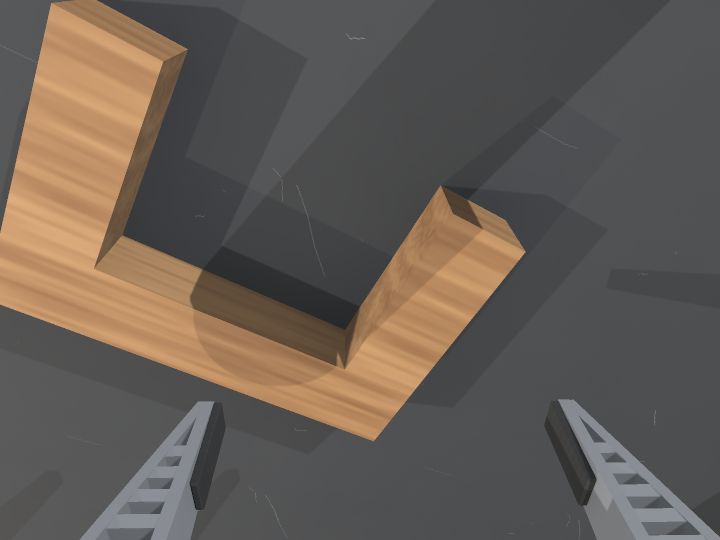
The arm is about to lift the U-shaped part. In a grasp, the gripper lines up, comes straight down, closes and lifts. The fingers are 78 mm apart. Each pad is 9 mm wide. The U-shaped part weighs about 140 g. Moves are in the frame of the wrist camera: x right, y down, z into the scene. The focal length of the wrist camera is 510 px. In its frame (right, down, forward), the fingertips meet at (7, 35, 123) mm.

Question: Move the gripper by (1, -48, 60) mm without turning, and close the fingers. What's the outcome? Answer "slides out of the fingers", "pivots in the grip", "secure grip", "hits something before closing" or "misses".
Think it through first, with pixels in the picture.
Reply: Open fingertips: (270, 231) and (487, 232)
Their height above the table: 12 mm
Way in: a finger hits the U-shaped part at (495, 258).
Answer: hits something before closing
